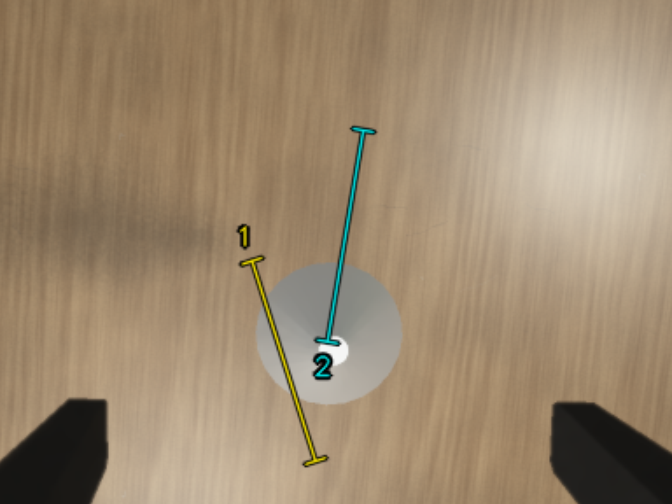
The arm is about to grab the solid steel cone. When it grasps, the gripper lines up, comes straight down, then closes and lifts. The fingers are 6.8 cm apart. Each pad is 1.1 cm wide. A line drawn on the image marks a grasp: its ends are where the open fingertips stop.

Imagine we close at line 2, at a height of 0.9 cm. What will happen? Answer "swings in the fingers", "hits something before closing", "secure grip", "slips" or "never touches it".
hits something before closing
